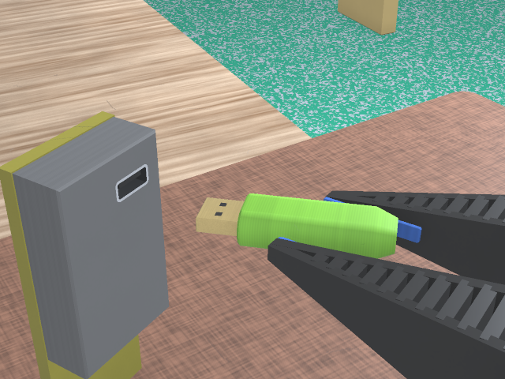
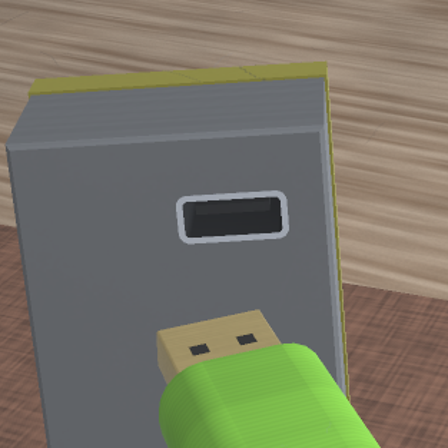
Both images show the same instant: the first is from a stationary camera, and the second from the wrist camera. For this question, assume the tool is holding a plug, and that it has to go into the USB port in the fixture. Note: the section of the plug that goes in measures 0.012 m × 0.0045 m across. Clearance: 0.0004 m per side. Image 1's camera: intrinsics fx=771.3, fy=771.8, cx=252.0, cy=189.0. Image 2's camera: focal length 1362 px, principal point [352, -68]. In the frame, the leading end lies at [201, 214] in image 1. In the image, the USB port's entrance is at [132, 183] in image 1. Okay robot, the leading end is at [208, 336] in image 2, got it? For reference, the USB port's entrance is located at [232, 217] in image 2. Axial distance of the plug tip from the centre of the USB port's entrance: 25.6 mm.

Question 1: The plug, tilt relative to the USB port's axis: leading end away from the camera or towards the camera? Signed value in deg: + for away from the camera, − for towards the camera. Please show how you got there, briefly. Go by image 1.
If it were straight, the plug would be seen about 59° from end-on
It's seen about 76° from end-on
Its rear end leans 76 - 59 = 17° away from the camera, so its leading end points towards the camera
Answer: -17

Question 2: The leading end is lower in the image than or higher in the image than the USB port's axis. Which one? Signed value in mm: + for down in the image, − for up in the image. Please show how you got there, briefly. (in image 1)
Leading end at [201, 214], USB port at [132, 183]
Gap along the axis ≈ 25.6 mm
Pushed straight in, it lands at [130, 188]
Its miss has a component of 5.9 px down in the image
Scale that way ≈ 3.42 px/mm
Offset = 5.9 / 3.42 = 1.7 mm
Answer: 1.7

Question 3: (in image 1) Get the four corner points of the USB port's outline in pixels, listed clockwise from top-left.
[117, 184], [145, 166], [146, 181], [118, 200]

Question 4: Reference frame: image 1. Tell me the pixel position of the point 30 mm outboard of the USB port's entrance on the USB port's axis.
[216, 212]

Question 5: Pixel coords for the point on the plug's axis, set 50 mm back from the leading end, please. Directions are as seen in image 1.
[382, 234]

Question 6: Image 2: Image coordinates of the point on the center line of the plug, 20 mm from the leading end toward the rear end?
[265, 437]

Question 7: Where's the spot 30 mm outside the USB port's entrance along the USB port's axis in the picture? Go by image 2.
[214, 348]

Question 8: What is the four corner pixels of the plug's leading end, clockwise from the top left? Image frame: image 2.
[155, 329], [259, 308], [260, 343], [157, 366]

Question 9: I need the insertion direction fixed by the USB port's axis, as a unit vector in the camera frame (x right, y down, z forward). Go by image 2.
[-0.02, -0.27, 0.96]

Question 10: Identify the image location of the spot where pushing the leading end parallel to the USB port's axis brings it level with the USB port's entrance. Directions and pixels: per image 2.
[225, 226]
